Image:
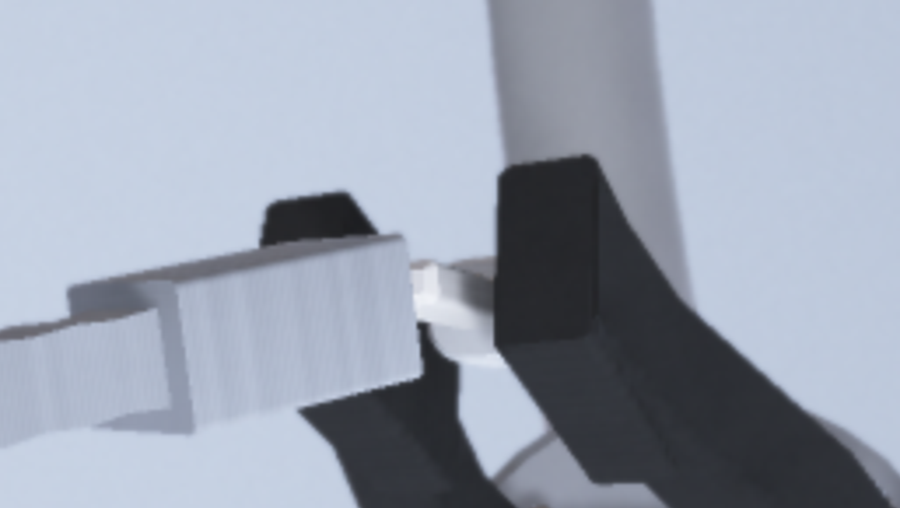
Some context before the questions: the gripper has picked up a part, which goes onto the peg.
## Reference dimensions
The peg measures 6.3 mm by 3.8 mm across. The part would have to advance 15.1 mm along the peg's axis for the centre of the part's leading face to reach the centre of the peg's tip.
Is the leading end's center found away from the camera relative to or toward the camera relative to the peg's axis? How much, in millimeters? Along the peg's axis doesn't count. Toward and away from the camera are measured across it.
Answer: Toward, 2.1 mm

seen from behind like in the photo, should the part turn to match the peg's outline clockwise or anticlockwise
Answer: anticlockwise

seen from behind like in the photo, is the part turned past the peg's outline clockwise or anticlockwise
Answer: clockwise

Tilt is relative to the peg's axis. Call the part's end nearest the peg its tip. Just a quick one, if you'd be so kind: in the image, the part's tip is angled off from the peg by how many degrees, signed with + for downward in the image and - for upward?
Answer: -19°

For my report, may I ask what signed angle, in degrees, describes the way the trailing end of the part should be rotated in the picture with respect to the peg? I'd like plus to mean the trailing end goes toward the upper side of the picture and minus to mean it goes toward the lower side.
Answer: +19°

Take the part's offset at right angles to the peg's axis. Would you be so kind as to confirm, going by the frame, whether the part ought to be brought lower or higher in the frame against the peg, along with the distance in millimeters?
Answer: Higher, 2.5 mm

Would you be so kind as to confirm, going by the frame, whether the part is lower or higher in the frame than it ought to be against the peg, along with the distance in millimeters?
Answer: Lower, 2.5 mm

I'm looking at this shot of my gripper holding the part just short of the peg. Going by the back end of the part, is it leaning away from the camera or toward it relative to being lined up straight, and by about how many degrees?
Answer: Away from the camera, 25°

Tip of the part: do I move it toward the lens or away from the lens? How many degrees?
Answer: Away from the lens, 25°

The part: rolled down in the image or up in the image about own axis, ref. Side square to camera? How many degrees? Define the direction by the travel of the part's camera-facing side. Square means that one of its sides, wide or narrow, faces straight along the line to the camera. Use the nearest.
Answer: Down, 8 degrees

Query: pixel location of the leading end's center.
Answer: (353, 307)

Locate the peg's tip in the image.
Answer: (397, 284)

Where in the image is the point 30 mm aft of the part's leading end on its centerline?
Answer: (25, 380)

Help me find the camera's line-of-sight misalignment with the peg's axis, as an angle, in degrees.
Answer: 18 degrees

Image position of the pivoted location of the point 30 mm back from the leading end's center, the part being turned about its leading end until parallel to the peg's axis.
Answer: (195, 274)

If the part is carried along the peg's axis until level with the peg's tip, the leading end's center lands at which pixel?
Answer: (413, 319)
